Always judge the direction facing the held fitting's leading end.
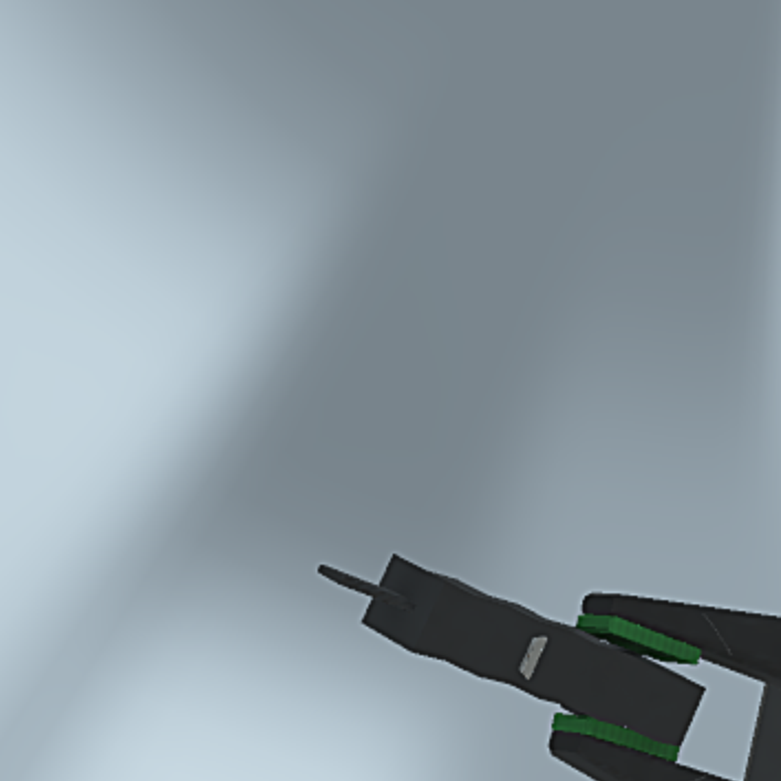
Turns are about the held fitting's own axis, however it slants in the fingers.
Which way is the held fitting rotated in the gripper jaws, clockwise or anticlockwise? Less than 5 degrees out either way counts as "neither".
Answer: Clockwise
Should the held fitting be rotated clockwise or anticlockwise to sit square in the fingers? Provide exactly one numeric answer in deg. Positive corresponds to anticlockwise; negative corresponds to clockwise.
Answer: 15
